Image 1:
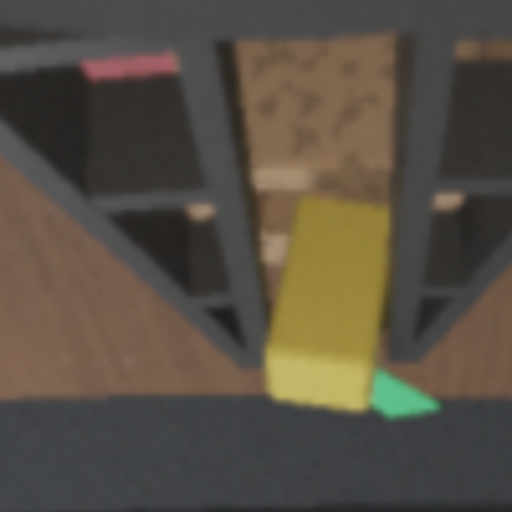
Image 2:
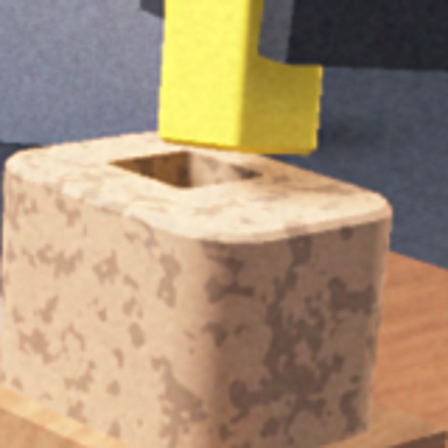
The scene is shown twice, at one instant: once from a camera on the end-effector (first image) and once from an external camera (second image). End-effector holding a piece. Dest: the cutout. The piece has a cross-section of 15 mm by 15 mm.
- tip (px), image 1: (348,226)
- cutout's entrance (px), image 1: (307,212)
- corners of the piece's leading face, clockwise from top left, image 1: (303,195), (393,207), (390,255), (305,244)
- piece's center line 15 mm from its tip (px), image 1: (332,308)
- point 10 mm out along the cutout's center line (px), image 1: (305,270)
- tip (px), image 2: (236,149)
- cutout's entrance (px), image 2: (185,169)
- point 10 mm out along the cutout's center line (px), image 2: (190,90)
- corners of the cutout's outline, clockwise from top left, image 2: (101,162), (188,149), (269,175), (182,190)
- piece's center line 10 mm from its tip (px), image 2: (242,68)
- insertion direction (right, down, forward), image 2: [-0.08, 0.90, 0.43]
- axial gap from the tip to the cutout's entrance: 4 mm
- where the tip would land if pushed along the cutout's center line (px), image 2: (234,177)
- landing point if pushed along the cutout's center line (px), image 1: (348,205)
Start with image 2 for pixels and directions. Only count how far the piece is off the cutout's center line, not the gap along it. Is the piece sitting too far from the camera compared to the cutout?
No
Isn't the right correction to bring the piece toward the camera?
No
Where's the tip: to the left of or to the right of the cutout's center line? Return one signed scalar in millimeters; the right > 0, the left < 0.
6
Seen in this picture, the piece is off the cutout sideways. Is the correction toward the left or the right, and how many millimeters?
Toward the left, 6 mm
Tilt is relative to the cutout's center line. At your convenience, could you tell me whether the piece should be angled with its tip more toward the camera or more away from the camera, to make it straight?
Away
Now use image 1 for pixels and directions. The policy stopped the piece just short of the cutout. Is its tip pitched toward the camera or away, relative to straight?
Its tip is pitched away from the camera.
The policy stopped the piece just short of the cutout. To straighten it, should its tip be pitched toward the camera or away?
Its tip should be pitched toward the camera.
